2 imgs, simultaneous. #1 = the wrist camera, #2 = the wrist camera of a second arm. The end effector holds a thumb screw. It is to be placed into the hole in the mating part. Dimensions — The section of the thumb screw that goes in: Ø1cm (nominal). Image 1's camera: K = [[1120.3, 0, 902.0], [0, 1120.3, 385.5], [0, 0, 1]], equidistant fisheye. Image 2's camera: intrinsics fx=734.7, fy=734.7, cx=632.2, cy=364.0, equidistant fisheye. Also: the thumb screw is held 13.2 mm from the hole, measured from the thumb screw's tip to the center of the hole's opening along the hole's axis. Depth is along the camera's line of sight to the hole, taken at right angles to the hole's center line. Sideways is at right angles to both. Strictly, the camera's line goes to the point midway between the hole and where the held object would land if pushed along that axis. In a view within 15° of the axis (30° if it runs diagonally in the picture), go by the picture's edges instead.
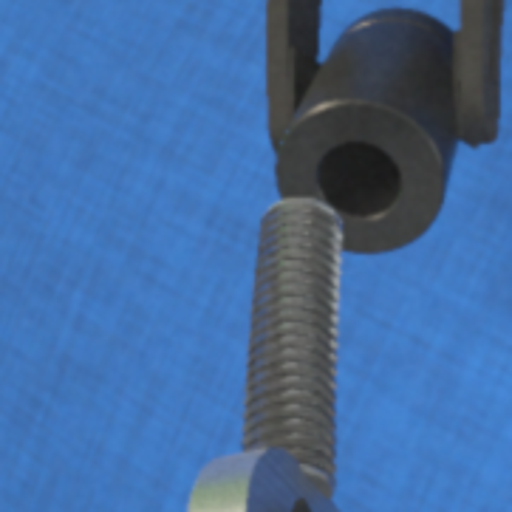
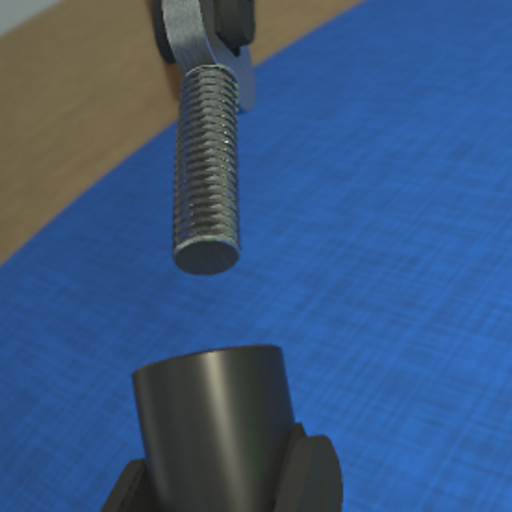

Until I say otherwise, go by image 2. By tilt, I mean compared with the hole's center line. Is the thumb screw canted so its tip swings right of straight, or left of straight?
Left

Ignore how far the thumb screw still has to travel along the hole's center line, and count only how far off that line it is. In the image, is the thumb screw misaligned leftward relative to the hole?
No

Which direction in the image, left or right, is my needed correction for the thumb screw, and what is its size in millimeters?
Left, 2.0 mm

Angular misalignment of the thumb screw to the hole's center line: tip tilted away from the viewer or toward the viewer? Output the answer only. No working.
Toward

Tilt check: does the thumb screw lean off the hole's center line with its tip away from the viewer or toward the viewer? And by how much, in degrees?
Toward, 18°

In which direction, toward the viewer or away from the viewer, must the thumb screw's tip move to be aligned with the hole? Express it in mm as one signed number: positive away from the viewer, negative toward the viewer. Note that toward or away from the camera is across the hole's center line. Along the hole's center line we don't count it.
4.2

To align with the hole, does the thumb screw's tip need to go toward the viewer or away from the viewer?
Away
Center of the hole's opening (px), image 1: (358, 181)
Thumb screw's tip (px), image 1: (301, 224)
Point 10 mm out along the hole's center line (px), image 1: (342, 226)
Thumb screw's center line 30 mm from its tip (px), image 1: (288, 461)
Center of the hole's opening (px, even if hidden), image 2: (206, 360)
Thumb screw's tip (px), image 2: (206, 258)
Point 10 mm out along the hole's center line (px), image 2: (196, 289)
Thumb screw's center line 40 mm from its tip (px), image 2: (211, 54)
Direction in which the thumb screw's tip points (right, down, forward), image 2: [0.29, 0.91, -0.30]
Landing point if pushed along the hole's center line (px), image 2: (219, 354)
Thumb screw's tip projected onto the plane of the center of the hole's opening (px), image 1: (326, 165)

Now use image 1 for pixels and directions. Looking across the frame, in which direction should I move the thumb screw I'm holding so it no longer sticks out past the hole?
To the right.

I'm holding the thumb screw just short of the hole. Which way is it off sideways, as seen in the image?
Left.
